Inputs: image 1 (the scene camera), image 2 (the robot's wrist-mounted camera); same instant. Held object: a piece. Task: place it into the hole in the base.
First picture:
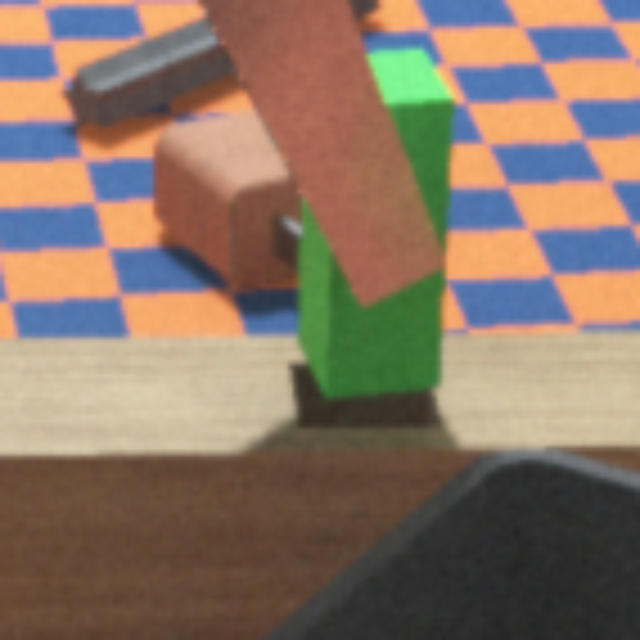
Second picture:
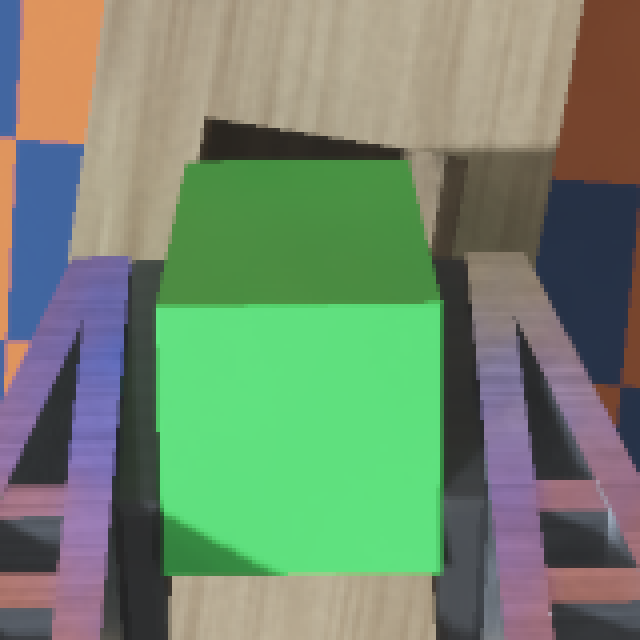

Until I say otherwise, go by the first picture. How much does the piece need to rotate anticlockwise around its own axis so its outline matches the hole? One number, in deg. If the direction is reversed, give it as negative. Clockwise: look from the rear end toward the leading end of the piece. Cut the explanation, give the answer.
-10

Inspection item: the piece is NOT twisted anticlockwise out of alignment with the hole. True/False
False

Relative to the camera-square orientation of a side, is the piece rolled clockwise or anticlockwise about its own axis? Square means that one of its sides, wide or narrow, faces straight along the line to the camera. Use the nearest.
anticlockwise

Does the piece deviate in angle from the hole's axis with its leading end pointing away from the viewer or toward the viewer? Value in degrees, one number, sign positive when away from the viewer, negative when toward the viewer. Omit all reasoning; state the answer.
1

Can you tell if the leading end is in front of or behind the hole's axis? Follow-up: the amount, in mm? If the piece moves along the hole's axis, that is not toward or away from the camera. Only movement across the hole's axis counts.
1 mm behind

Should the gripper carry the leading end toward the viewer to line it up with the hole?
yes

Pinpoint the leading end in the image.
(368, 365)

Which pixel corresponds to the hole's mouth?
(364, 394)

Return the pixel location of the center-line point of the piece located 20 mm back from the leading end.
(374, 217)

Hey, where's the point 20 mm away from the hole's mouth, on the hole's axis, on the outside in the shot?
(369, 244)

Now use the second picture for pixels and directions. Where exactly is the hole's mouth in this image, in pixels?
(315, 266)

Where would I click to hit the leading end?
(298, 268)

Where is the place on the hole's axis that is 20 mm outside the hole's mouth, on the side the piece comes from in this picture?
(311, 344)

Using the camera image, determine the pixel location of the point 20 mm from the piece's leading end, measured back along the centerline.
(299, 349)

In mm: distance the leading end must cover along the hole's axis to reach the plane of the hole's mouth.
3 mm

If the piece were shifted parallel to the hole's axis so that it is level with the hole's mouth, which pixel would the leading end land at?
(299, 256)

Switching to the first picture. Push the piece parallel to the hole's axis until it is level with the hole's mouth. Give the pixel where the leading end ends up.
(367, 389)
